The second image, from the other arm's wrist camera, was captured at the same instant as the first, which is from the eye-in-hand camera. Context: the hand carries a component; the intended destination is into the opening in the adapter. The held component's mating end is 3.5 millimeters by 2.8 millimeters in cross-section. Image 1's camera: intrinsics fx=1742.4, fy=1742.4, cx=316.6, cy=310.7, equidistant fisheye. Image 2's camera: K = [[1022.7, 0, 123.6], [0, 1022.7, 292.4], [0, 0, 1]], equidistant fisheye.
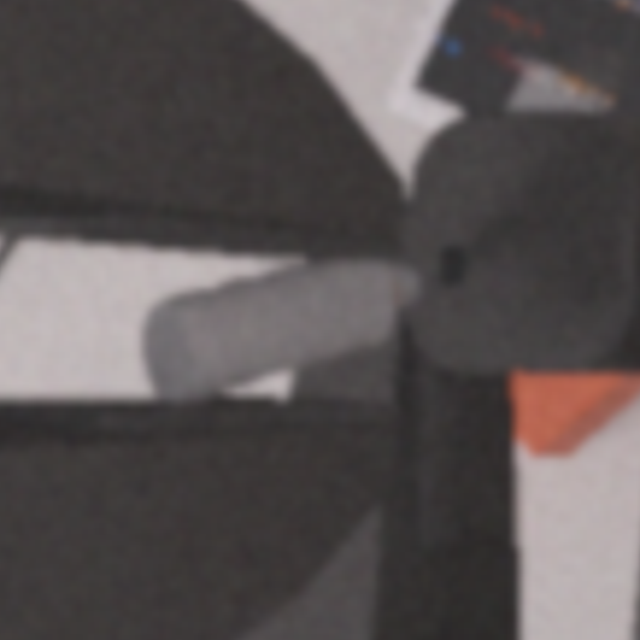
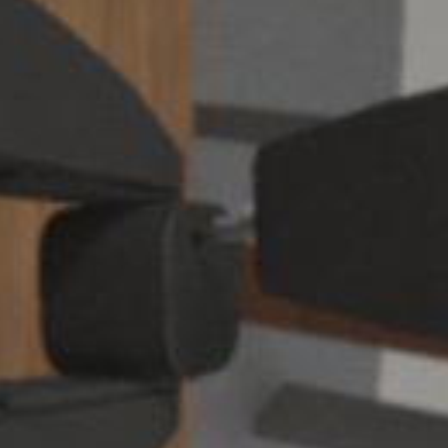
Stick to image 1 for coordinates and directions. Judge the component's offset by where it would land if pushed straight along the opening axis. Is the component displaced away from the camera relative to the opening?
Yes
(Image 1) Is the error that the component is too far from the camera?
Yes
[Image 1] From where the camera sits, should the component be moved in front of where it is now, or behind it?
in front
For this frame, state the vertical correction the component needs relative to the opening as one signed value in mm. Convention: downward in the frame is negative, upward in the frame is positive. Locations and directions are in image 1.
+2.0 mm
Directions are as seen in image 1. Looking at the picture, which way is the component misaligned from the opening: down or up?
Down
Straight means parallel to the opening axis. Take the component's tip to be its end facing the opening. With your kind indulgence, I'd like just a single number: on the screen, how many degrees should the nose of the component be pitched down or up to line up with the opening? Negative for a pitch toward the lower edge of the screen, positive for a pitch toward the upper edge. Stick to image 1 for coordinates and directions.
-12°
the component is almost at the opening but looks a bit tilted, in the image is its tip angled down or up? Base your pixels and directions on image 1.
its tip is angled up.
